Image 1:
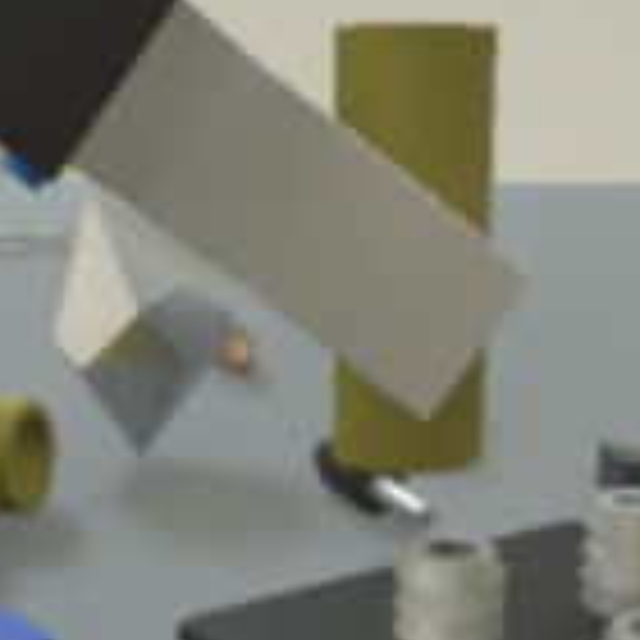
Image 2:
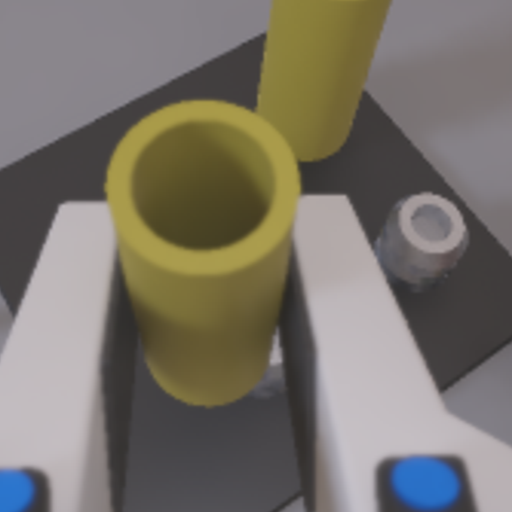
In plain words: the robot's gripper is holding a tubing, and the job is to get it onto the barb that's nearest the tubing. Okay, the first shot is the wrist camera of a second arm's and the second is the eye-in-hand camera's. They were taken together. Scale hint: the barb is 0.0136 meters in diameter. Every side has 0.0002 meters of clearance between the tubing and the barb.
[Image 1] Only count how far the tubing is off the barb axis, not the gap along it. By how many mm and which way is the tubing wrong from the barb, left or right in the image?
5.6 mm left

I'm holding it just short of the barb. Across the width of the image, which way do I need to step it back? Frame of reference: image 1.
To the right.

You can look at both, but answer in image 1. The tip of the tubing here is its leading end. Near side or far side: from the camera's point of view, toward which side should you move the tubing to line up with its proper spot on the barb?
Near side

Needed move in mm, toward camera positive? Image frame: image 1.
8.7 mm

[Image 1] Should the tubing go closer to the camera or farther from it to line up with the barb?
Closer

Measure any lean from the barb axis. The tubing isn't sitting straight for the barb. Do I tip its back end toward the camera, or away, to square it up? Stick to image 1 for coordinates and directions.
Toward
